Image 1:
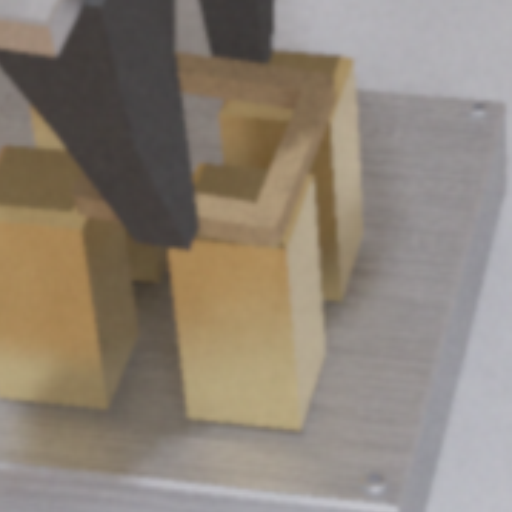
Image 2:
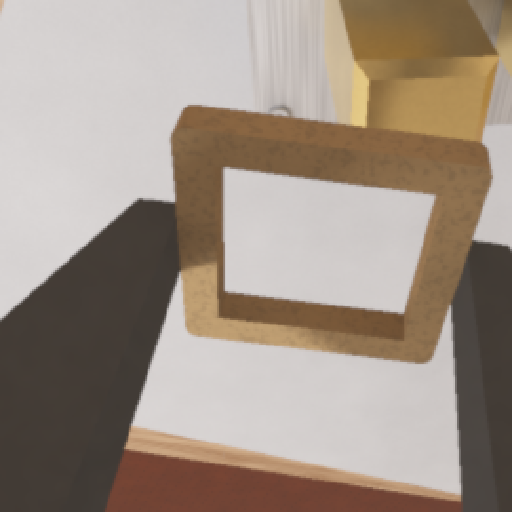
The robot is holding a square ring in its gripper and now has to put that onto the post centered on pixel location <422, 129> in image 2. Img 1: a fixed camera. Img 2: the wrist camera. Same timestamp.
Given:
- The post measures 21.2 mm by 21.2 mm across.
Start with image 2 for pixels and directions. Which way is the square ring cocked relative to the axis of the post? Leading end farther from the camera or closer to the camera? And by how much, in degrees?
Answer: 3° farther

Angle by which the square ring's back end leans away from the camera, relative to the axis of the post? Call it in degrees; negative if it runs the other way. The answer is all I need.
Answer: -3

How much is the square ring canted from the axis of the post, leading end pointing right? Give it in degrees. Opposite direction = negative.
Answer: 10

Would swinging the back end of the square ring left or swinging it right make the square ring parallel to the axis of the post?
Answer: Right

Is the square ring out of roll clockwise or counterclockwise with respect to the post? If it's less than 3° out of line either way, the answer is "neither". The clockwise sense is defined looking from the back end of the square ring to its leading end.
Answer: Clockwise

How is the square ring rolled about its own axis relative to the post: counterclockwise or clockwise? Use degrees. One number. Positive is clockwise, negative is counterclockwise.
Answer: 5
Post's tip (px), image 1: [240, 197]
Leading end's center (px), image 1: [209, 154]
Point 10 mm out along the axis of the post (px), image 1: [236, 151]
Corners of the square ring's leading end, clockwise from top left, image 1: [144, 66], [339, 95], [279, 249], [74, 215]
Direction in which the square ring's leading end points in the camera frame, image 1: [0.05, 0.65, 0.76]
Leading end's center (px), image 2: [322, 236]
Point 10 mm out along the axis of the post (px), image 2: [435, 168]
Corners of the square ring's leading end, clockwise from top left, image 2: [180, 100], [492, 141], [429, 337], [193, 308]
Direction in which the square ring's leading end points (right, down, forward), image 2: [0.07, -0.69, 0.72]
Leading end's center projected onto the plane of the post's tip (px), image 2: [309, 136]
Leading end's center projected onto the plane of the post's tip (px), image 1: [219, 259]
